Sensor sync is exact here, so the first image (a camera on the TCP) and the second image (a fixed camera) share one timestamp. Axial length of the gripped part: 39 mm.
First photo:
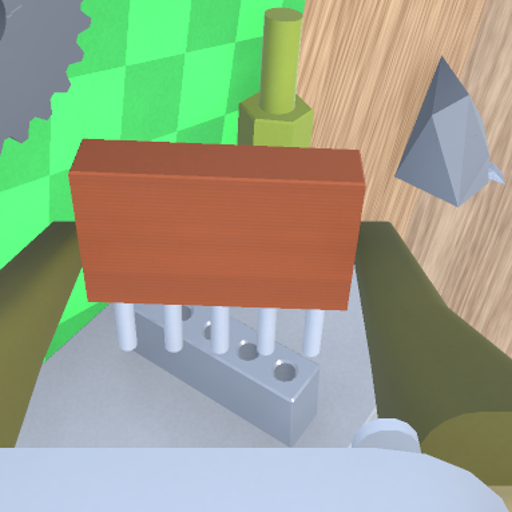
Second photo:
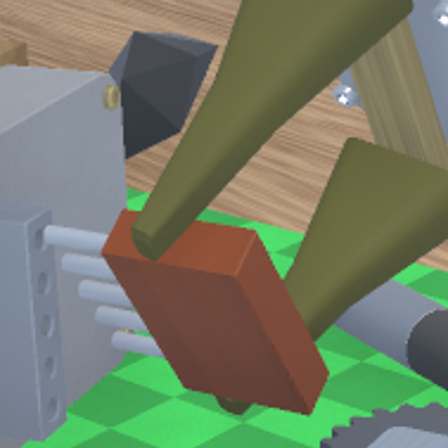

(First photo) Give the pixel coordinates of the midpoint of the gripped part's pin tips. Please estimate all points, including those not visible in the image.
[219, 347]
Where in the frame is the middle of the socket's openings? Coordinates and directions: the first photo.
[214, 330]
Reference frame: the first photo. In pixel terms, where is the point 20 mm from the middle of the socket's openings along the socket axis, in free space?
[206, 255]
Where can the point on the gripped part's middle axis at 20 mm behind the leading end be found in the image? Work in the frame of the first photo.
[219, 261]
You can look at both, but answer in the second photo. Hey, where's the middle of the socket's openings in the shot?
[47, 325]
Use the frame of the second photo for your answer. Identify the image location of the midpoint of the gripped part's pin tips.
[83, 288]
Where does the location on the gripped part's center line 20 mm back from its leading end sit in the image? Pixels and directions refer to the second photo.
[182, 307]
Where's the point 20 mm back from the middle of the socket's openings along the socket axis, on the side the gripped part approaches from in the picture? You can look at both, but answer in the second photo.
[150, 341]
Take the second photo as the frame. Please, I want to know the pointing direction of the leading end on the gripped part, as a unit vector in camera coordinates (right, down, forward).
[-0.79, -0.15, 0.59]
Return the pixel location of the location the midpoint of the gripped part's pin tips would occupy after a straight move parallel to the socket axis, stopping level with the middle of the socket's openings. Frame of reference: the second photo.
[59, 285]
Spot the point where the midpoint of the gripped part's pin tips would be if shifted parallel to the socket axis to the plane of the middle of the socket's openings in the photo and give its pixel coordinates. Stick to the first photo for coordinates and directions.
[221, 363]
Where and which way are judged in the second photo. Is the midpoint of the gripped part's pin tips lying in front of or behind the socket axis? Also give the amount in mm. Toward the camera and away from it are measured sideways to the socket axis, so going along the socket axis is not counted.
2.2 mm behind
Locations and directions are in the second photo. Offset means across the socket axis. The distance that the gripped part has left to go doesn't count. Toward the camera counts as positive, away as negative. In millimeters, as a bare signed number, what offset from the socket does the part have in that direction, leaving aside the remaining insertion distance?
-2.2
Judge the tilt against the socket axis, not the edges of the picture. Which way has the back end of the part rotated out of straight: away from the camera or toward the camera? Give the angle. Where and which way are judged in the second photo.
Toward the camera, 5.0°
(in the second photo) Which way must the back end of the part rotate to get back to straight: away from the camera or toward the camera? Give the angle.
Away from the camera, 5.0°
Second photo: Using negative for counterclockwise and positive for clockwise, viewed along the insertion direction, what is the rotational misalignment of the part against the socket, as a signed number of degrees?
-34.3°
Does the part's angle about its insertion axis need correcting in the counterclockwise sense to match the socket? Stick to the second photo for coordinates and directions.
No.
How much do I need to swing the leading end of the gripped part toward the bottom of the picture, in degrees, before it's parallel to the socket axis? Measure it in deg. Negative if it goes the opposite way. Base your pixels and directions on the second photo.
2.4
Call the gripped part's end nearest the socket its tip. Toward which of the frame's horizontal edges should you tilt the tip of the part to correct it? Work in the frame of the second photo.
Toward the bottom edge
